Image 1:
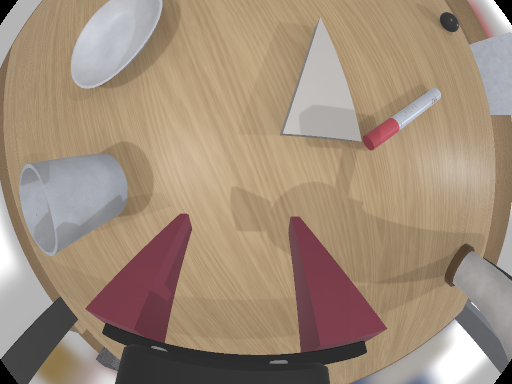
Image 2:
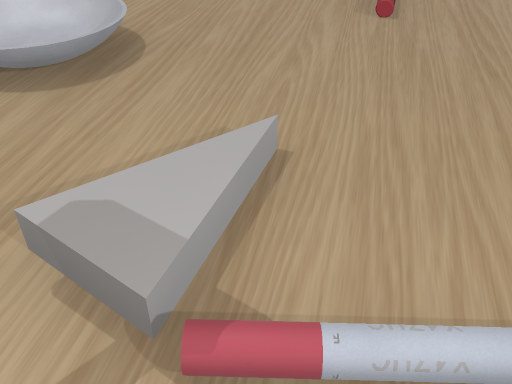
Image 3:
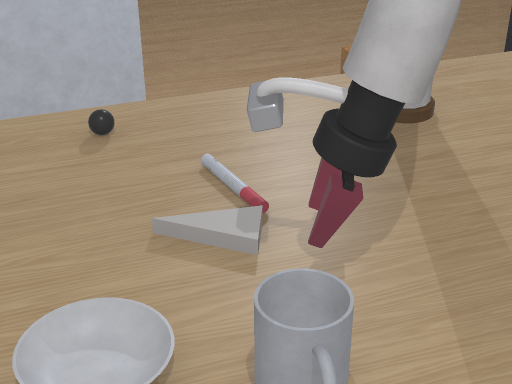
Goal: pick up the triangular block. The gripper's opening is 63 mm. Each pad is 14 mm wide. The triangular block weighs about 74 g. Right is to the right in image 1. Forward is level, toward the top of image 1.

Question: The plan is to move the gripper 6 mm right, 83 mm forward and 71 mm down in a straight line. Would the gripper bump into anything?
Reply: Yes
